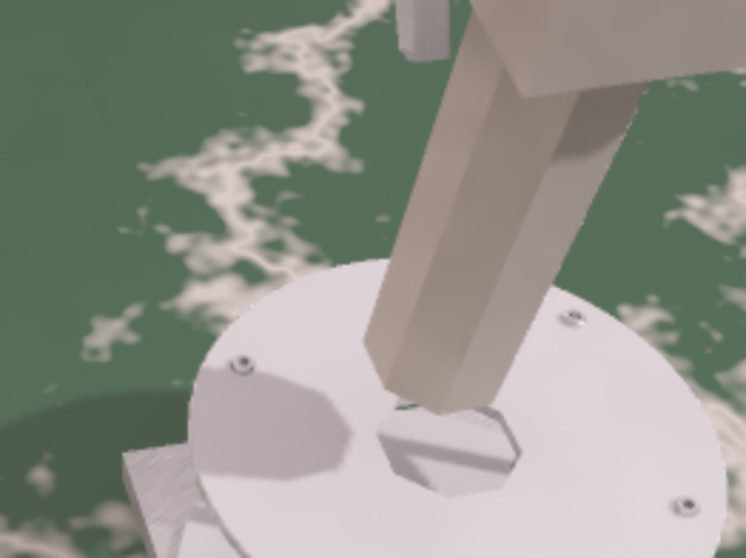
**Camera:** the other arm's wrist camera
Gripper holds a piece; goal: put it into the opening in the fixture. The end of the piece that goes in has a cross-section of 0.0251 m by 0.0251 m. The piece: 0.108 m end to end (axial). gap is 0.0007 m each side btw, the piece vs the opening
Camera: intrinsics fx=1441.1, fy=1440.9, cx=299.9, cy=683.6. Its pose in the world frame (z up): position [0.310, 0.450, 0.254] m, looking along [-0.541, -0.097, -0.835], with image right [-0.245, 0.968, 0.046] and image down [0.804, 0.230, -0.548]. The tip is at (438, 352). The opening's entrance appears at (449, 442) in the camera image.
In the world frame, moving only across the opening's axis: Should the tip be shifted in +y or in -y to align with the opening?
+y

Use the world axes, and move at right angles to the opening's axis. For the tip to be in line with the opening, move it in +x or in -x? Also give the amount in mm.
-x, 4.4 mm

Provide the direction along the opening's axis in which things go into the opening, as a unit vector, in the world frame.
[0.04, -0.06, -1.00]

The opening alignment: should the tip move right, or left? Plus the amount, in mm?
right, 6.2 mm

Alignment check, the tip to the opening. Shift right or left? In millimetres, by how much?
right, 6.2 mm

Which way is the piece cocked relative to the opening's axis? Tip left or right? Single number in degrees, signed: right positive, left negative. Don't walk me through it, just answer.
-5

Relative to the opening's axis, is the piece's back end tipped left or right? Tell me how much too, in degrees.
right, 5°

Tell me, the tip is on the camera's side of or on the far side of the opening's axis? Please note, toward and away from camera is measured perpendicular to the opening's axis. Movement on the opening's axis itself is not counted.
camera's side

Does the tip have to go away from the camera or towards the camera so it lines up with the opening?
away

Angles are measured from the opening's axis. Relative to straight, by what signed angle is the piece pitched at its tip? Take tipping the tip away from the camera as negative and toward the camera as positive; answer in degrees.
-7°

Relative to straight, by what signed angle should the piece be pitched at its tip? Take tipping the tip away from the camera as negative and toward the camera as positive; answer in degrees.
+7°

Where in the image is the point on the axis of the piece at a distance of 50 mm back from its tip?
(528, 131)

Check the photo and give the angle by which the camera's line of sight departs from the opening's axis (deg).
46°

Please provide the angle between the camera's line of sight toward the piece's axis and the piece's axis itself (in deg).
42°

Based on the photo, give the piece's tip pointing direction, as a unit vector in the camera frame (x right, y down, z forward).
[-0.18, 0.43, 0.88]

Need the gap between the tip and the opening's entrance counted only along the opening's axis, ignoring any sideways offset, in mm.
24.4 mm

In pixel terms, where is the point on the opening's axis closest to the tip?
(476, 345)

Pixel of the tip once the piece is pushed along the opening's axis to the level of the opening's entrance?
(413, 449)

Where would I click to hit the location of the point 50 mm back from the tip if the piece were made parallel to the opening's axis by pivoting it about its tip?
(504, 95)
